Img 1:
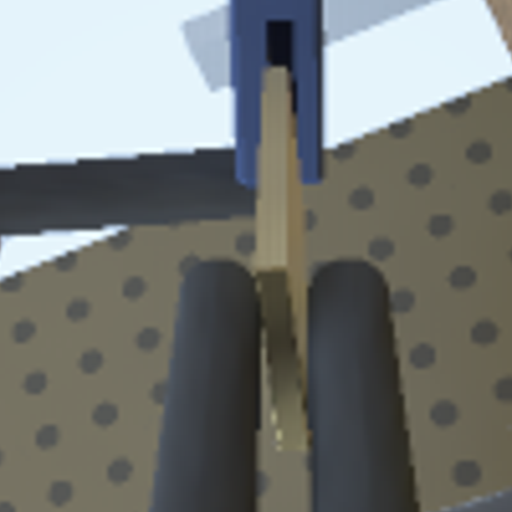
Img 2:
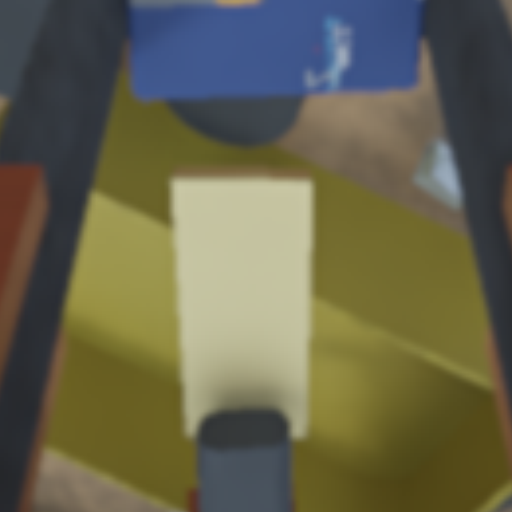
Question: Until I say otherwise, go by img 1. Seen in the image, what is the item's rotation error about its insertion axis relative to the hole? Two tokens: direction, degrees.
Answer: anticlockwise 5
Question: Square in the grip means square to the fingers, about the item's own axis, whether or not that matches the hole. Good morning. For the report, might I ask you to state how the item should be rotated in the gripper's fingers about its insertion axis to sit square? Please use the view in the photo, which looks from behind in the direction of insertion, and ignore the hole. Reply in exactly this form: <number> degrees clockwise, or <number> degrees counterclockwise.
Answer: 6 degrees clockwise
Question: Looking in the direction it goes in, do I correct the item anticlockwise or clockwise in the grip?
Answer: clockwise
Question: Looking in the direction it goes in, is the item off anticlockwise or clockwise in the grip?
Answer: anticlockwise
